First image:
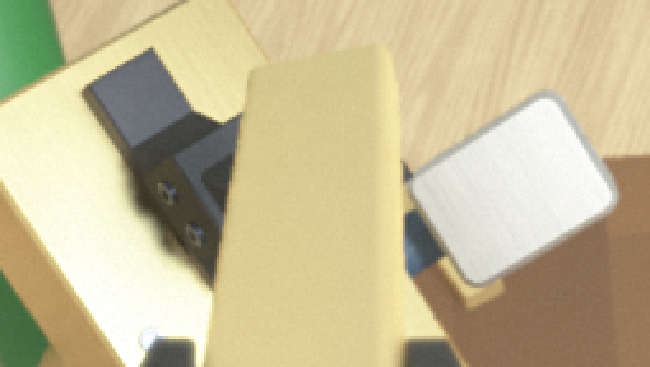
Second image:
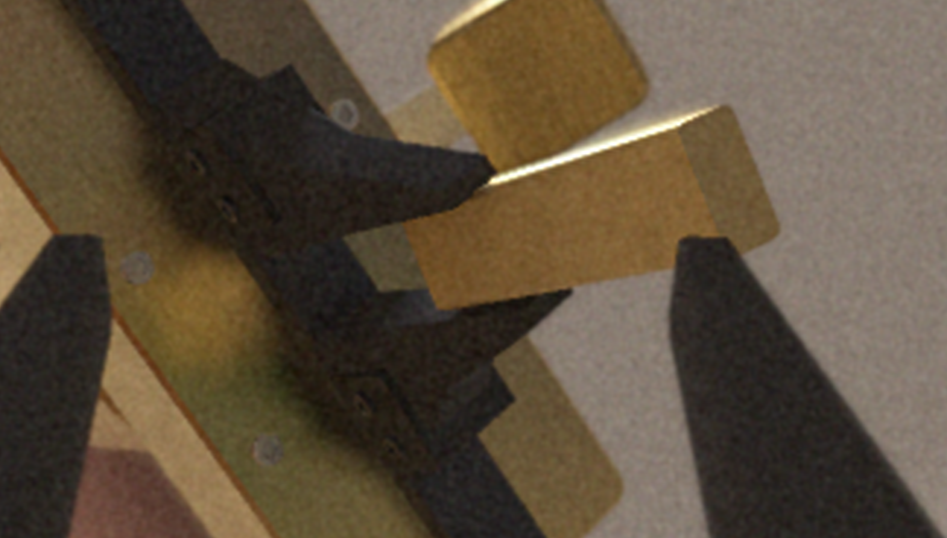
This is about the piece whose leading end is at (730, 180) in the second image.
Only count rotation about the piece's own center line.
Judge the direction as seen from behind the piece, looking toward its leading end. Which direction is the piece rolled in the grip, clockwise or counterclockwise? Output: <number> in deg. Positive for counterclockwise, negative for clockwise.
13

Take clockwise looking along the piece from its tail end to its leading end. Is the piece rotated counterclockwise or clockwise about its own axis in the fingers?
Counterclockwise

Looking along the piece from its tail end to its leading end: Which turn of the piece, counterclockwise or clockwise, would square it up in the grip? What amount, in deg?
13° clockwise

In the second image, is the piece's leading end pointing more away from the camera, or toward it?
Toward
